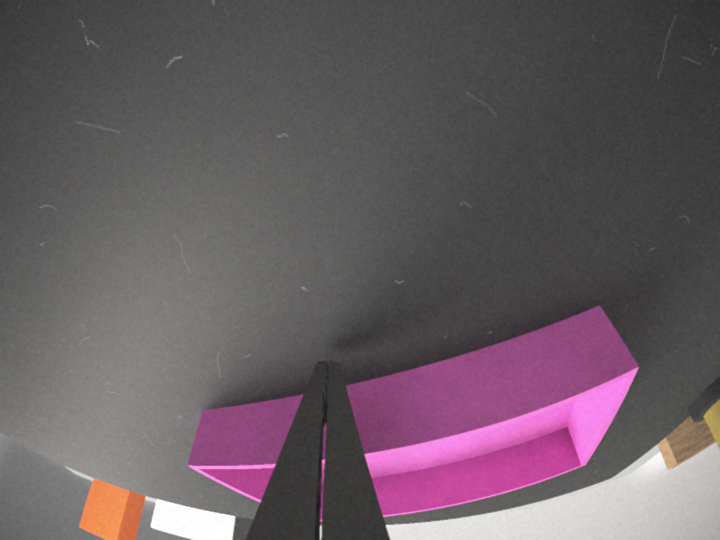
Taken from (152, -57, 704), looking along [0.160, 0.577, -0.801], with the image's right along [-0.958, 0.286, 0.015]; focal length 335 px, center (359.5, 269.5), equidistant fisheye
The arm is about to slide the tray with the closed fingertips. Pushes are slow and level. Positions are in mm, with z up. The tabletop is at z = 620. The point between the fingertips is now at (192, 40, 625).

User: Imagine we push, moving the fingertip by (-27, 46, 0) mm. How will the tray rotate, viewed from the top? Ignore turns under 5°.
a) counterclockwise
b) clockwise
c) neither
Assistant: b
